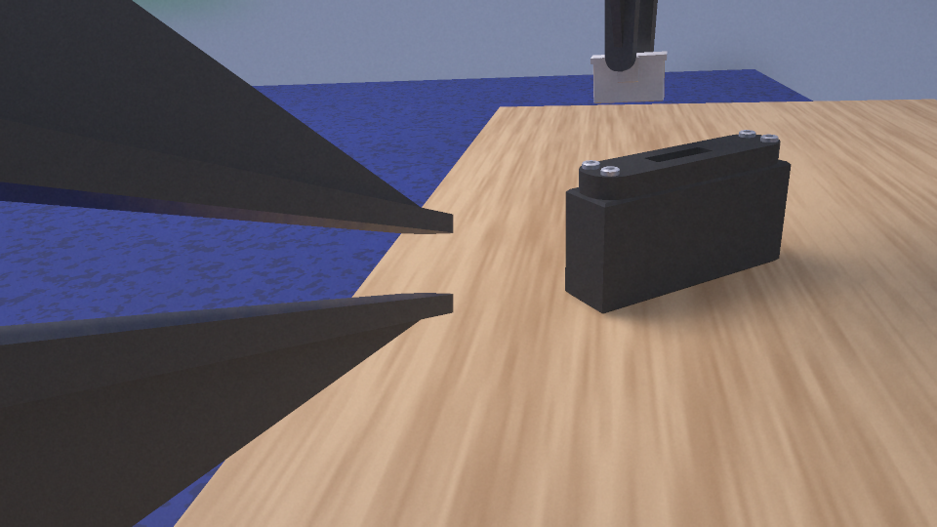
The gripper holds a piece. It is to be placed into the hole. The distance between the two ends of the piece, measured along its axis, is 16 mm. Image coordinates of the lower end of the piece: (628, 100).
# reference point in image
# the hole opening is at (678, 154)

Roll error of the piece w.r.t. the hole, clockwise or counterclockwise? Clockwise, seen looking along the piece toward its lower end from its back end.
clockwise

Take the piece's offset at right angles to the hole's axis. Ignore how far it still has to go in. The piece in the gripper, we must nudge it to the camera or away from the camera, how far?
To the camera, 18.6 mm.

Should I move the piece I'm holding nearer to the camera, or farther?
I should move it nearer.

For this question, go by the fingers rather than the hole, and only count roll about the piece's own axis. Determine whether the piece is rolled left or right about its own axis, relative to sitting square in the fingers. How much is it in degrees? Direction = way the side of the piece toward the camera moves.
right, 21°

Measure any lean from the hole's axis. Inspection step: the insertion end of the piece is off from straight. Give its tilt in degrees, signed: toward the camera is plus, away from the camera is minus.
-2°
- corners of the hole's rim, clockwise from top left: (643, 158), (698, 147), (713, 150), (657, 162)
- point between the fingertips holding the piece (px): (629, 68)
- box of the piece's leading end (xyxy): [593, 97, 664, 103]
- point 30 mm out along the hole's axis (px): (684, 61)
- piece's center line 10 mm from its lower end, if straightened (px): (629, 71)
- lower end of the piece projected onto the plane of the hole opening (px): (627, 141)
